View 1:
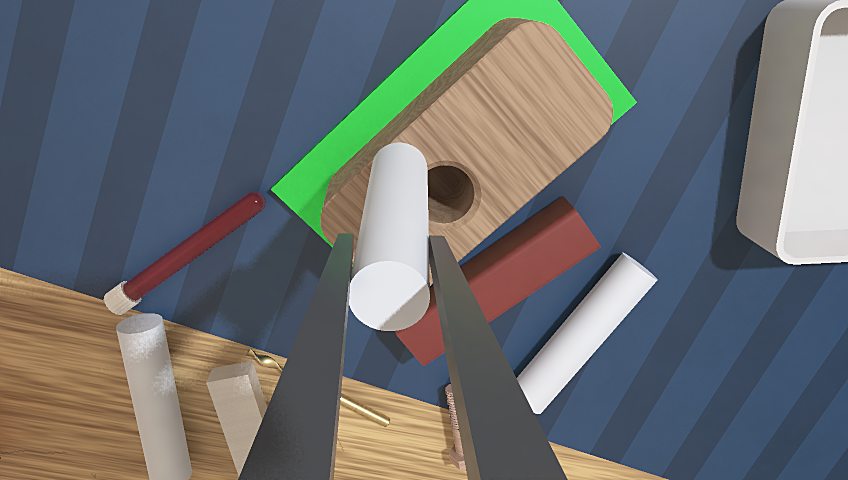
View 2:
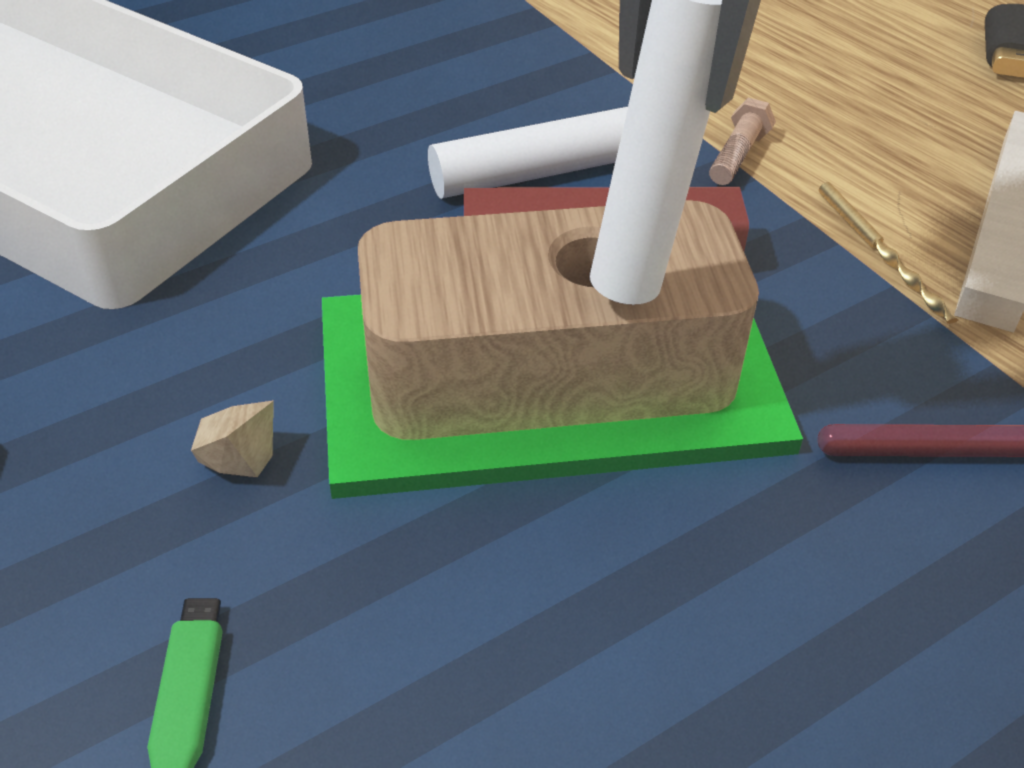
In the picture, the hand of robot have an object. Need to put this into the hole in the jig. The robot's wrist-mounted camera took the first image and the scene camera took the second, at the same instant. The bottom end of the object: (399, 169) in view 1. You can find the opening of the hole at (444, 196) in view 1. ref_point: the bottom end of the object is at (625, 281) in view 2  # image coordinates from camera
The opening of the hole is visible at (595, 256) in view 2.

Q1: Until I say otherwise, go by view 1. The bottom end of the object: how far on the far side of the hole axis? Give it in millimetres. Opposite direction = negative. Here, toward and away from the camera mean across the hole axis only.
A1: -14.0

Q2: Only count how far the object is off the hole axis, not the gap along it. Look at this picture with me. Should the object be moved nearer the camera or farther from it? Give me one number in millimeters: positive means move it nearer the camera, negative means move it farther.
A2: -14.0 mm

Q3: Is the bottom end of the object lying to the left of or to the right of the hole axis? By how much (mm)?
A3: 11.7 mm left

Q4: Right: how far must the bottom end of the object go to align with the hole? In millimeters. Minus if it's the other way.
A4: +11.7

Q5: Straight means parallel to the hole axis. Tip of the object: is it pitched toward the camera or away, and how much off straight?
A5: Toward, 5.5°

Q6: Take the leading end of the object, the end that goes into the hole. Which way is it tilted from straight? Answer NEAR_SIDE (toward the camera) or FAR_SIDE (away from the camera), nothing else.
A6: NEAR_SIDE
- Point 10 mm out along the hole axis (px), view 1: (448, 205)
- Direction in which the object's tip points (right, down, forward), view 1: [0.00, -0.45, 0.89]
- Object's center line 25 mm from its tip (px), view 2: (648, 192)
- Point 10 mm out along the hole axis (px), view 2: (598, 224)
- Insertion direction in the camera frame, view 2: [-0.02, 0.69, 0.72]
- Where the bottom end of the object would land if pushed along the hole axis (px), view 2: (622, 303)
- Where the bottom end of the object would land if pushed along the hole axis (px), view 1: (398, 163)
